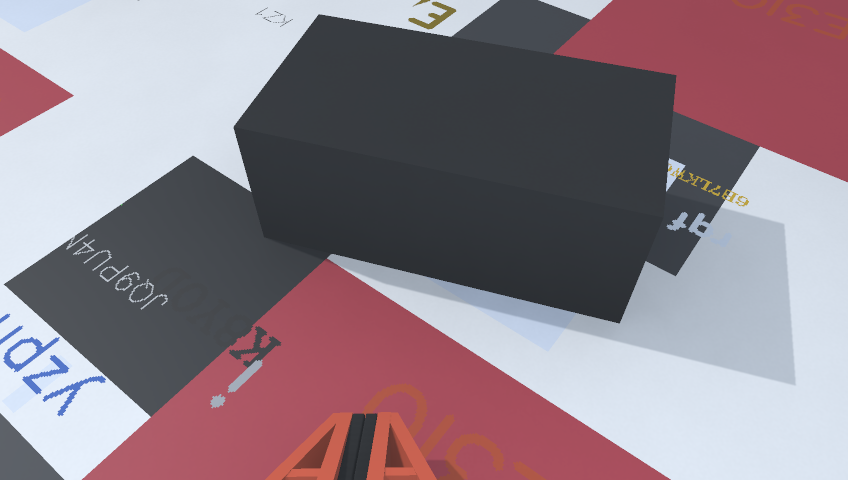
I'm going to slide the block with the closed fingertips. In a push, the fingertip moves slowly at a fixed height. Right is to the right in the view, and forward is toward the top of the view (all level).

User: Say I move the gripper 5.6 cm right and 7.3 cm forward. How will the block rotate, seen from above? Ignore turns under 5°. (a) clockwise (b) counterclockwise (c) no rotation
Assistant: b

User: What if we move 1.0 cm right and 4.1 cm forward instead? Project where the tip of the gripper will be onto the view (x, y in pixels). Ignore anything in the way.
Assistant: (420, 272)
